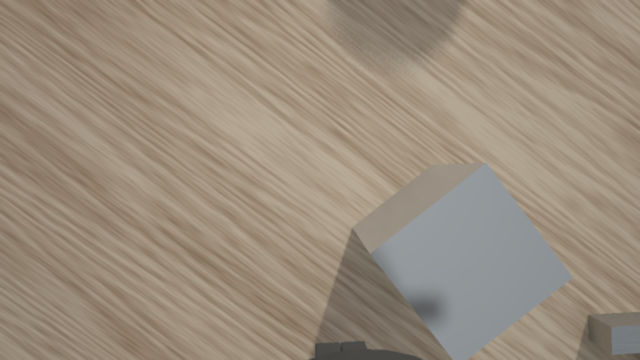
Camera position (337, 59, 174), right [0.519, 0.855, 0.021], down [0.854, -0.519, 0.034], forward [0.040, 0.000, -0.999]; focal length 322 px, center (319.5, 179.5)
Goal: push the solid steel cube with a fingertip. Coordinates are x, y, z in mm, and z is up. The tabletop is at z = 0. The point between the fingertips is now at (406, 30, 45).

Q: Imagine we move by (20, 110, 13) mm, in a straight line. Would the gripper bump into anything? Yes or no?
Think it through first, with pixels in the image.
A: Path of the gripper's tip: (340, 349) to (624, 259)
Height above the table: 45 mm to 58 mm
After 27 mm, a finger hits the solid steel cube at (426, 322).
Answer: Yes
